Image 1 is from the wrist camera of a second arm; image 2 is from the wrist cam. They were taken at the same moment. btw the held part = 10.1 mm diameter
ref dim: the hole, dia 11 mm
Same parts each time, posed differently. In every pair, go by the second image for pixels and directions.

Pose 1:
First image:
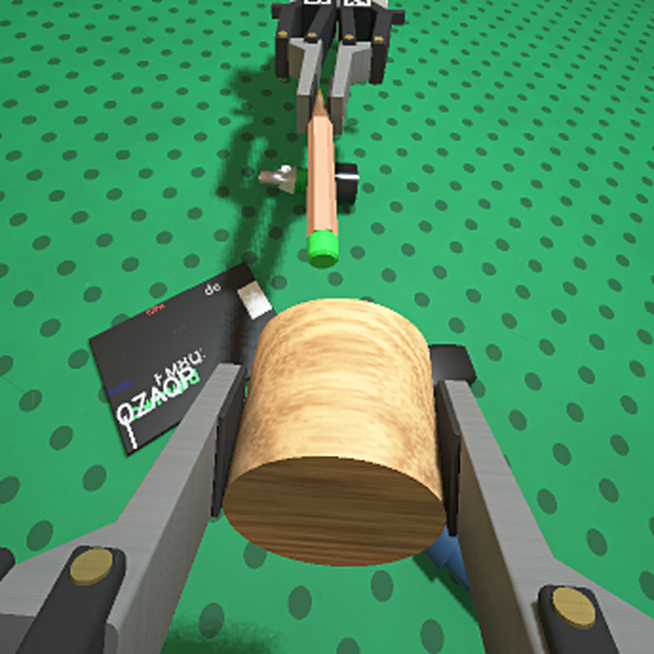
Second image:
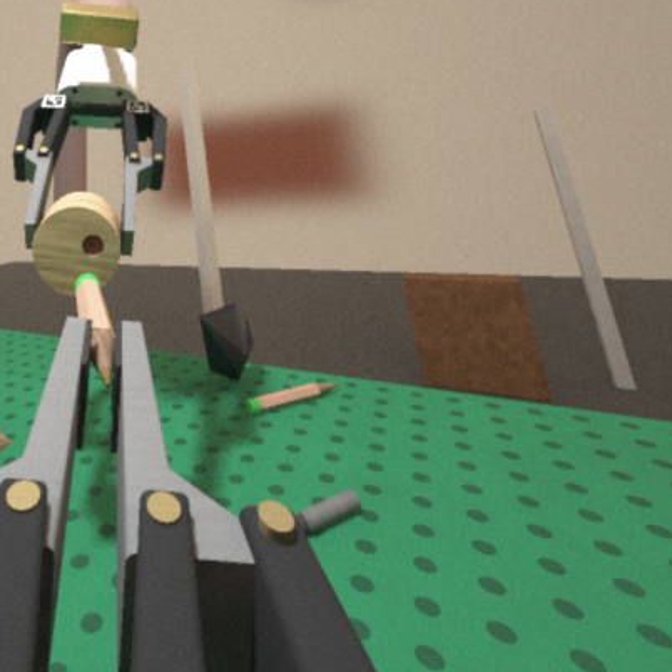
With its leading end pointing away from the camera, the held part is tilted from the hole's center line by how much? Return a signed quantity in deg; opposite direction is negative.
10.0
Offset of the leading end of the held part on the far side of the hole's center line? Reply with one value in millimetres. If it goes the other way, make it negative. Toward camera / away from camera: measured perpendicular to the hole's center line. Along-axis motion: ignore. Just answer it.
5.9

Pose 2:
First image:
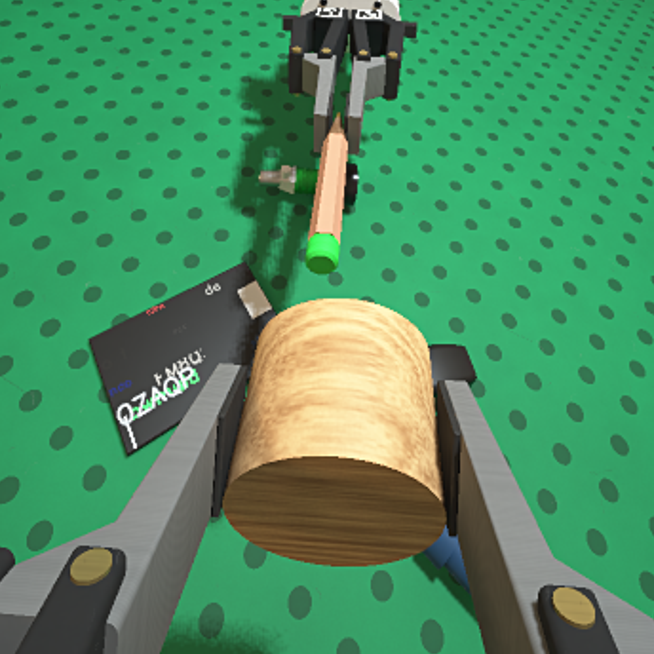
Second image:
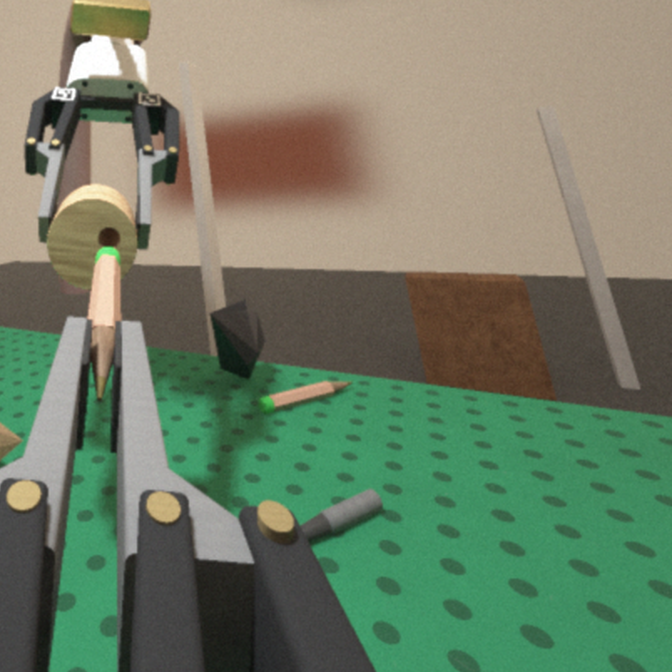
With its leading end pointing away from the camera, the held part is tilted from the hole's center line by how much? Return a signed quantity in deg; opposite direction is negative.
0.0
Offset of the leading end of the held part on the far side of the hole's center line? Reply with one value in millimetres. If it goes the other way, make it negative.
0.0

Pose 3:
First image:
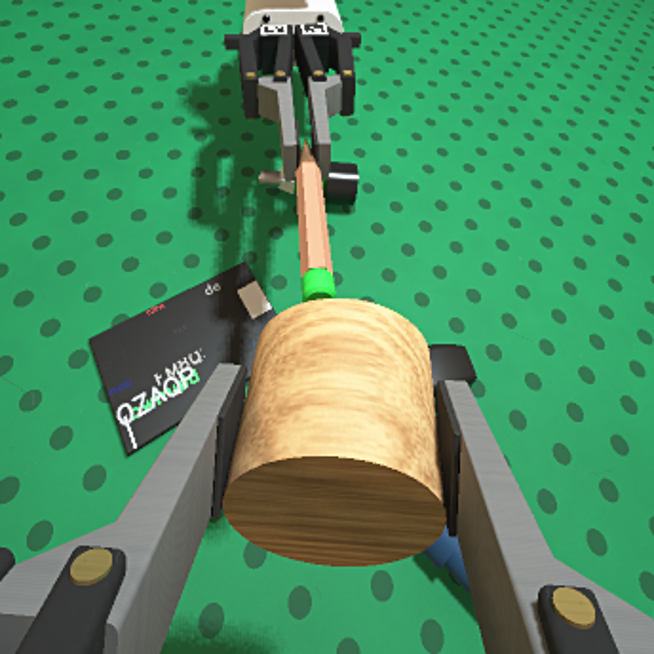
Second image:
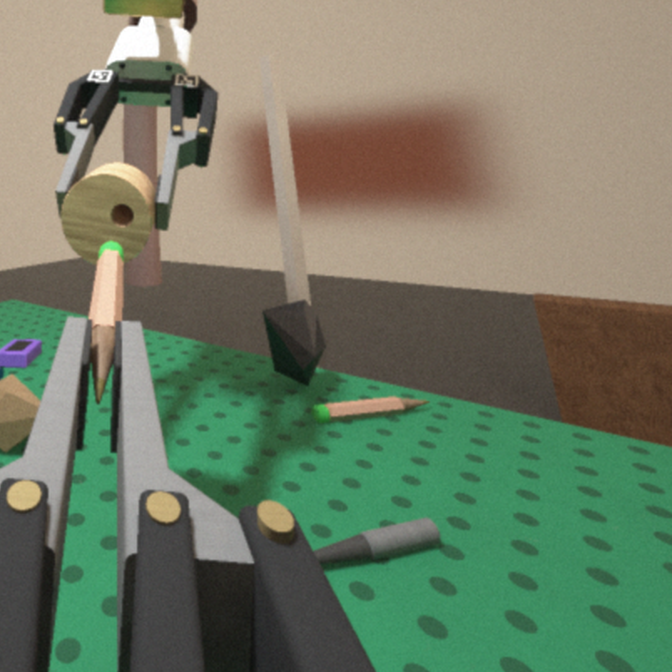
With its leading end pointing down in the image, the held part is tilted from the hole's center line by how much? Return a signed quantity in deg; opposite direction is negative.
-1.6
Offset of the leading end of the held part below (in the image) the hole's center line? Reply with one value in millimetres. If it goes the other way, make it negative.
10.0
